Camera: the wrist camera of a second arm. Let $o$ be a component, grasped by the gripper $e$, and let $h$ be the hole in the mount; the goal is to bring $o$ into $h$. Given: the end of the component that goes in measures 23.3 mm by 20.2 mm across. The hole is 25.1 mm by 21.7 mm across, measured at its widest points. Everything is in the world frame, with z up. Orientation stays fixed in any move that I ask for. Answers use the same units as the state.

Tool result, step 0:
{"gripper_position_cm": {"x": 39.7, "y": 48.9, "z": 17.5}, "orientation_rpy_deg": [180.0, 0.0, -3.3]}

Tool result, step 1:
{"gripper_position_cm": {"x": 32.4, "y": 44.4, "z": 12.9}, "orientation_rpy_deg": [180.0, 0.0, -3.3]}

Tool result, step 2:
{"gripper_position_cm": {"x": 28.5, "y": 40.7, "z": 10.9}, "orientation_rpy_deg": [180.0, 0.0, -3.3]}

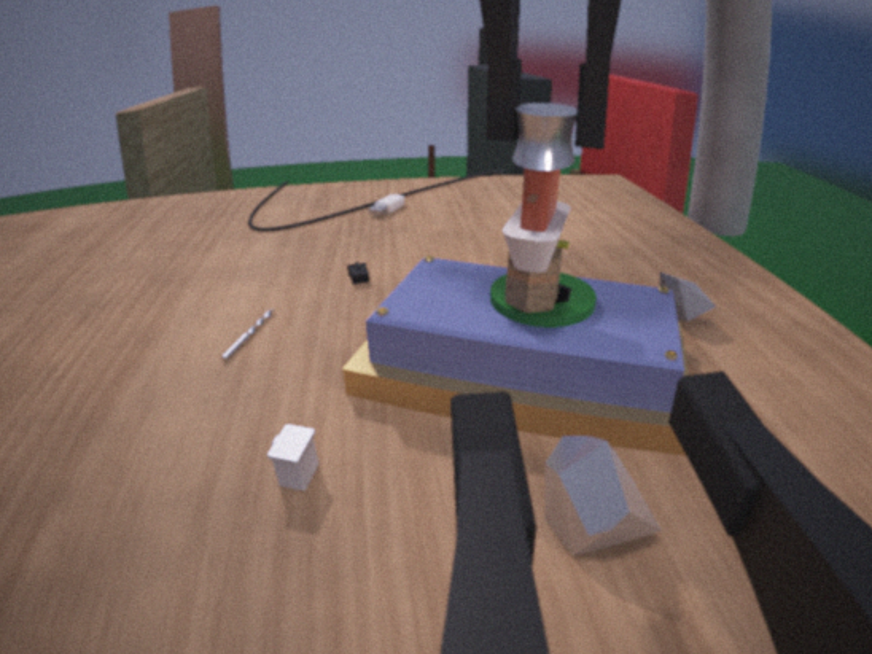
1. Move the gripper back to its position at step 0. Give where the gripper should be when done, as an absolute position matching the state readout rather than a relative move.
{"x": 39.7, "y": 48.9, "z": 17.5}
